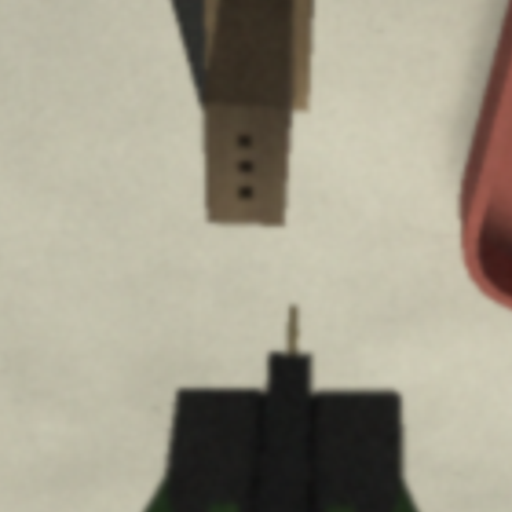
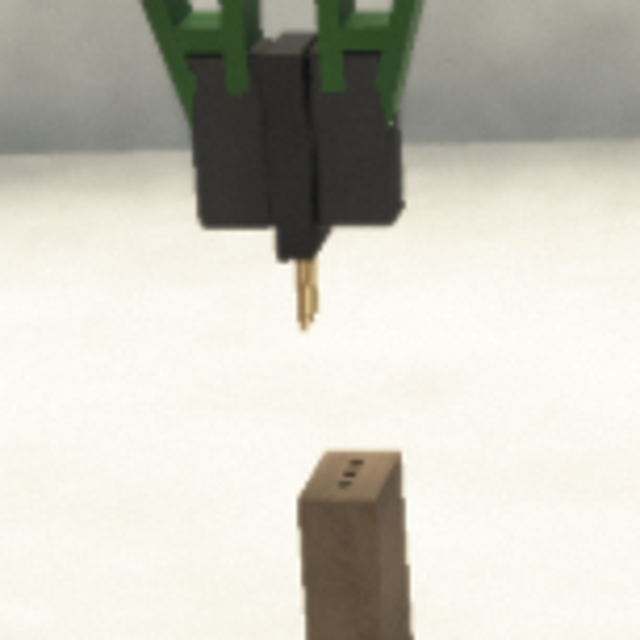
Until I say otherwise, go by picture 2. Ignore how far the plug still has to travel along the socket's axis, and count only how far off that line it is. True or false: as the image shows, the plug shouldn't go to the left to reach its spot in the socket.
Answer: True
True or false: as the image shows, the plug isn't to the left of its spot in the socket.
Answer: False
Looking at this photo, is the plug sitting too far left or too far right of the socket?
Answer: It's sitting too far left.
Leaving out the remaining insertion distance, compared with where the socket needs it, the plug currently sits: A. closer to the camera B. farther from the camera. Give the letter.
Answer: B
